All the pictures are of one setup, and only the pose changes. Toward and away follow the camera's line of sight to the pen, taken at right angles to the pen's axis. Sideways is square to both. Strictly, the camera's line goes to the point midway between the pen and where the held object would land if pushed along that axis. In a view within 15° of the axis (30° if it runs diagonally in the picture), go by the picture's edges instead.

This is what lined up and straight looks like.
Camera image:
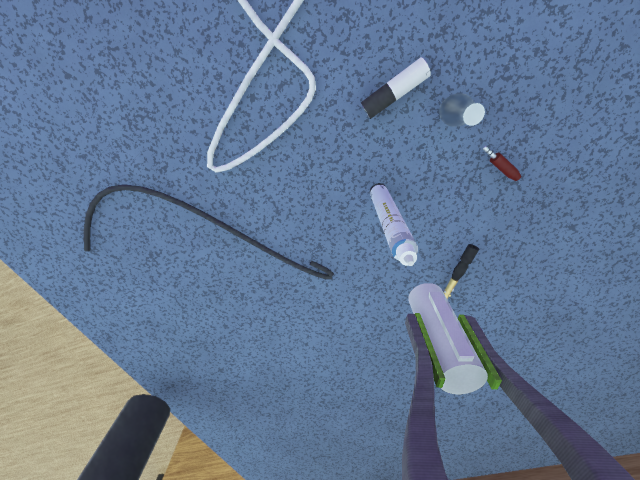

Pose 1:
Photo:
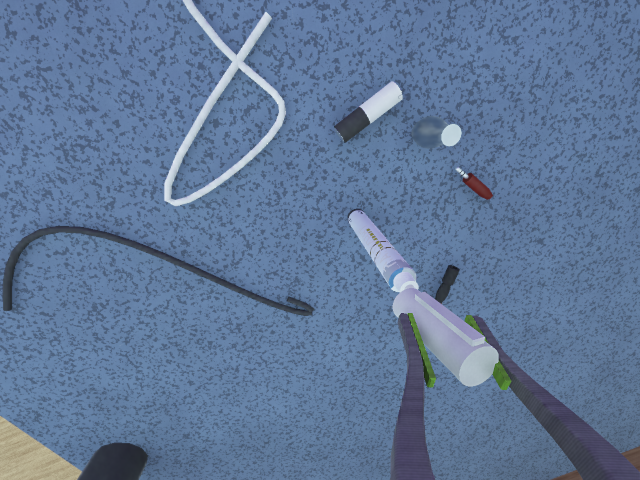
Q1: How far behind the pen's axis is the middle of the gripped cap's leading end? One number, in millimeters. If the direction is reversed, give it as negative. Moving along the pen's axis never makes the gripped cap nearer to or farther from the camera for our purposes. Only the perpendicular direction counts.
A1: -4
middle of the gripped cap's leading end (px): [407, 303]
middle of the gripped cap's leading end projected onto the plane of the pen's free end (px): [402, 295]
